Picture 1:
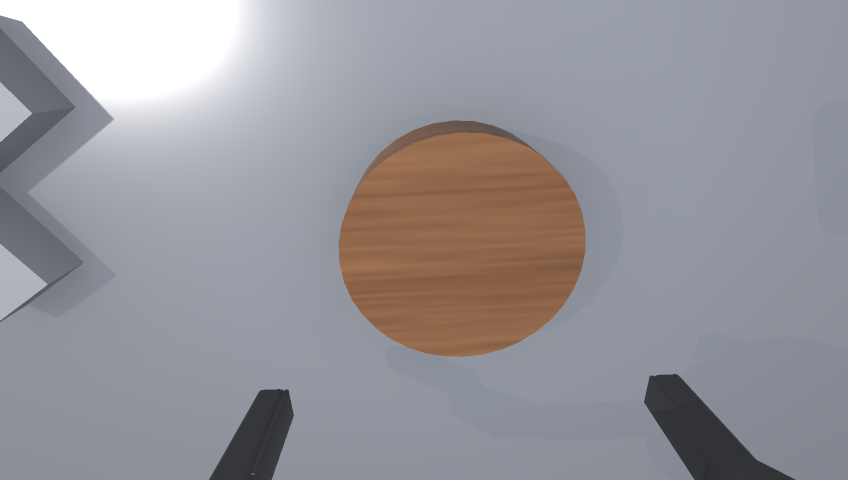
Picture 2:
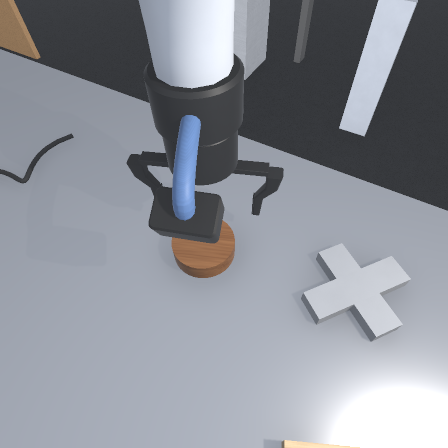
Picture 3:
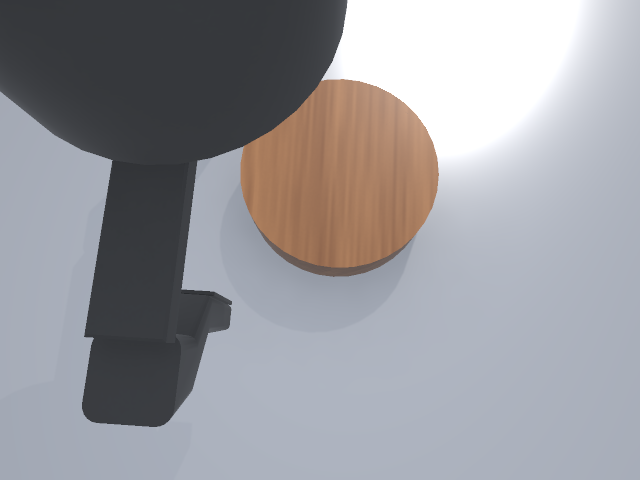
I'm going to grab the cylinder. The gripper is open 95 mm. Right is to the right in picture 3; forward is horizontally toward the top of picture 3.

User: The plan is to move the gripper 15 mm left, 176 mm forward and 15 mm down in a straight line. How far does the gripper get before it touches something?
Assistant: All the way
